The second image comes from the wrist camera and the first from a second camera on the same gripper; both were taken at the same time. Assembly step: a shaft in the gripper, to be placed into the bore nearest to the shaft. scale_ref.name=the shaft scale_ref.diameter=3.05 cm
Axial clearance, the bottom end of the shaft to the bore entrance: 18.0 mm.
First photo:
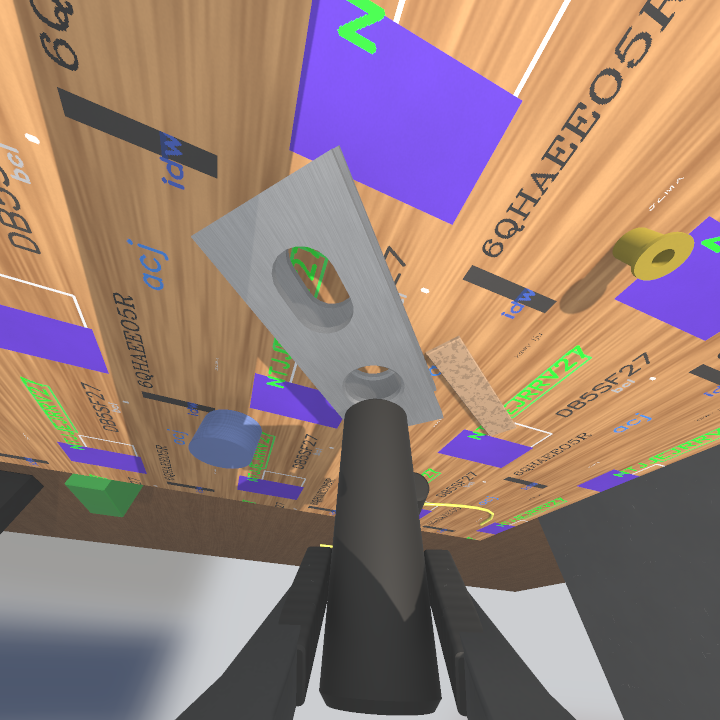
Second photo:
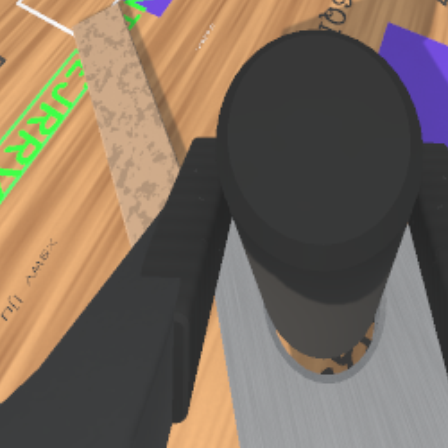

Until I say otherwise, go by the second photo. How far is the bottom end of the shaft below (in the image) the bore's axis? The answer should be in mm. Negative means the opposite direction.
-0.6
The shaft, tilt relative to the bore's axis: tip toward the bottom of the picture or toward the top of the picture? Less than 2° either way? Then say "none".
none
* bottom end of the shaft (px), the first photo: [375, 416]
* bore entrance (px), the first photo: [373, 388]
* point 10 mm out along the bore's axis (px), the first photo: [373, 402]
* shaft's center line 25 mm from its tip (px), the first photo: [376, 464]
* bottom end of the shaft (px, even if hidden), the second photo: [319, 267]
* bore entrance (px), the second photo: [323, 285]
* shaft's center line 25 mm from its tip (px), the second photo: [319, 239]
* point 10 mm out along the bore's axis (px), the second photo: [323, 277]
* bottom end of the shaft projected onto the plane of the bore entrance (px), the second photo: [320, 282]
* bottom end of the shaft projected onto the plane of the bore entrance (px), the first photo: [375, 388]
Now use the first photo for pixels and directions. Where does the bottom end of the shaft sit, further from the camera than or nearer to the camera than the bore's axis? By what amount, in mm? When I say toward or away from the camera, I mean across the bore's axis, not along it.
0.5 mm further
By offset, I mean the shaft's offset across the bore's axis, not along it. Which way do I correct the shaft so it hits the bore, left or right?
left
